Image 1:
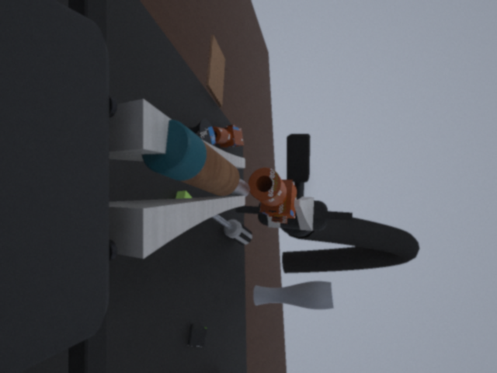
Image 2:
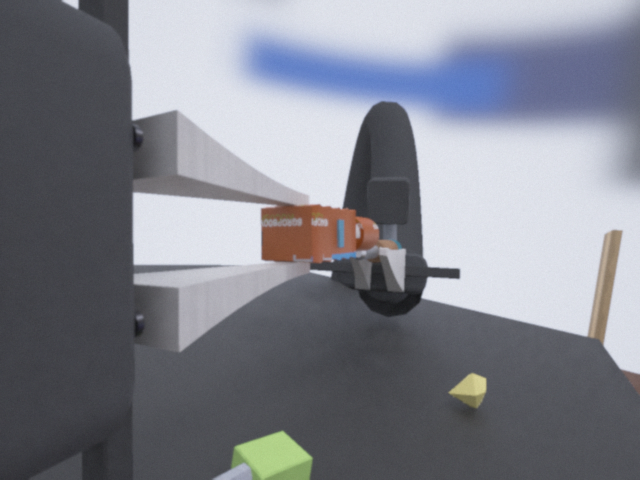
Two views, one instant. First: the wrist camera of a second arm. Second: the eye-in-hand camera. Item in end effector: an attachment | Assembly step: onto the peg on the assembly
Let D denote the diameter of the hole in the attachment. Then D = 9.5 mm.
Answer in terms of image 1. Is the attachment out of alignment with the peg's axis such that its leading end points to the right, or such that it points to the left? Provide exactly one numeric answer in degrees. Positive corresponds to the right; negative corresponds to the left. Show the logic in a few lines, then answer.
Leading end at (264, 183)
50 mm back along its center line: (277, 197)
If it were straight, that would be at (278, 196)
The difference has a component of 0.8 px to the left
At about 1.36 px/mm, that's 0.8 / 1.36 = 0.6 mm
Its back end leans asin(0.6 / 50) = 1° that way, so its leading end points to the right
Final answer: 1
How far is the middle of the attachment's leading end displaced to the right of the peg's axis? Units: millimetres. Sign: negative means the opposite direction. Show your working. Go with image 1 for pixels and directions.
Leading end at (264, 183), peg at (243, 190)
Gap along the axis ≈ 3.5 mm
Pushed straight on, it lands at (262, 182)
Its miss has a component of 19.9 px to the right
Scale that way ≈ 1.76 px/mm
Offset = 19.9 / 1.76 = 11.3 mm
Final answer: 11.3
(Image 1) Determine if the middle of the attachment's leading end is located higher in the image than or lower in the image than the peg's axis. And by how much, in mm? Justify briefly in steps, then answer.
Leading end at (264, 183), peg at (243, 190)
Gap along the axis ≈ 3.5 mm
Pushed straight on, it lands at (262, 182)
Its miss has a component of 6.7 px toward the top of the picture
Scale that way ≈ 1.79 px/mm
Offset = 6.7 / 1.79 = 3.7 mm
Final answer: 3.7 mm higher
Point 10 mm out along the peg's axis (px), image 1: (247, 192)
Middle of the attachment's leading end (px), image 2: (363, 234)
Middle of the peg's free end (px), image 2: (358, 253)
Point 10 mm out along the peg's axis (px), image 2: (351, 253)
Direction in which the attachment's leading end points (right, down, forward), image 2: [0.45, 0.00, 0.89]
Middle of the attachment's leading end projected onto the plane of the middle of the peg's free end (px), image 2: (365, 234)
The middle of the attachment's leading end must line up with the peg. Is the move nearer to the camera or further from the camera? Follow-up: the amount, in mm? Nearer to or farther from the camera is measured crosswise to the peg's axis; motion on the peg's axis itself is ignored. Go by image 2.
5.1 mm further
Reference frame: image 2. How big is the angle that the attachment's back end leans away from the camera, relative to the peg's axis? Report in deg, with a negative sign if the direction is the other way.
1
